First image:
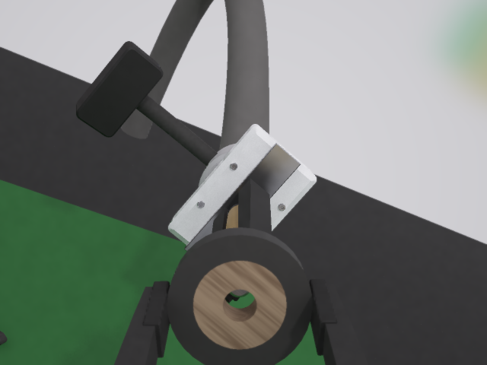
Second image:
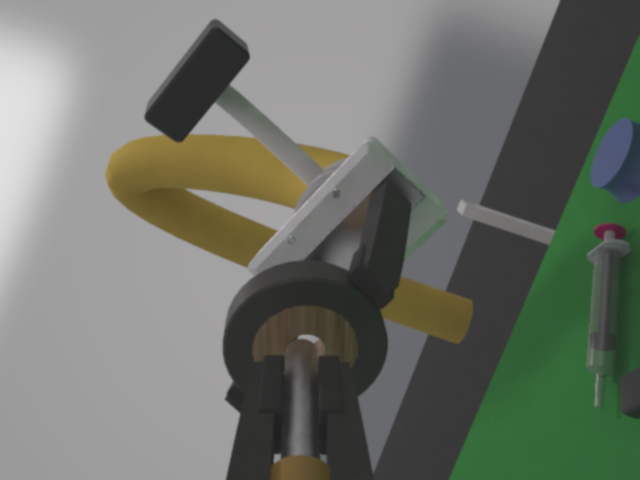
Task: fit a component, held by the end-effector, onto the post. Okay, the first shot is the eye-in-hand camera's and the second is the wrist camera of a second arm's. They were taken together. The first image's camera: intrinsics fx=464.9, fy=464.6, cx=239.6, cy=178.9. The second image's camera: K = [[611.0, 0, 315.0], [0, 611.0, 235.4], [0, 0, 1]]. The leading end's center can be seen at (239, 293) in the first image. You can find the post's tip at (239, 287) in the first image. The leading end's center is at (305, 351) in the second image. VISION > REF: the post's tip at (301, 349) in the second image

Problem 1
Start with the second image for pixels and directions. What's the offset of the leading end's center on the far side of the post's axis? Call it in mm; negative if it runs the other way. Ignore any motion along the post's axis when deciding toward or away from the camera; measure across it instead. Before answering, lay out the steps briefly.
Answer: The second image: leading end at (305, 351), post at (301, 349)
The first image: leading end at (239, 293), post at (239, 287)
Let g be the gap along the axis, d the offset away from the second image's camera, and s the offset to the right in the second image
s ≈ 1.4 mm
In the second image it looks -0.5 mm out along the axis: 0.58 g - 0.82 d = -0.5
In the first image it looks 2.3 mm out along the axis: 0.4 g + 0.58 d + 0.71 s = 2.3
Solving: g = 1.2 mm, d = 1.4 mm
=> +1.4
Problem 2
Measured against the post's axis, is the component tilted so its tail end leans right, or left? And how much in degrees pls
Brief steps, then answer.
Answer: Leading end at (305, 351)
10 mm back along its center line: (304, 333)
If it were straight, that would be at (305, 333)
The difference has a component of 1.2 px left
At about 3.02 px/mm, that's 1.2 / 3.02 = 0.4 mm
Its tail end leans asin(0.4 / 10) = 2° that way, so its leading end points right
=> Left, 2°
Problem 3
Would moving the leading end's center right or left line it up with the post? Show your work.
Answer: Leading end at (305, 351), post at (301, 349)
Gap along the axis ≈ 1.2 mm
Pushed straight on, it lands at (305, 353)
Its miss has a component of 4.4 px right
Scale that way ≈ 3.18 px/mm
Offset = 4.4 / 3.18 = 1.4 mm
=> Left
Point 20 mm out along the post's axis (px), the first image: (238, 310)
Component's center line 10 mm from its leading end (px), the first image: (239, 303)
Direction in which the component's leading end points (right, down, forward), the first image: [-0.01, -0.14, 0.99]
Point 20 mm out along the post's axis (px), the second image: (301, 315)
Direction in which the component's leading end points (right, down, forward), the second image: [0.05, 0.43, -0.90]
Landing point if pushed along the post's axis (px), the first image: (239, 291)
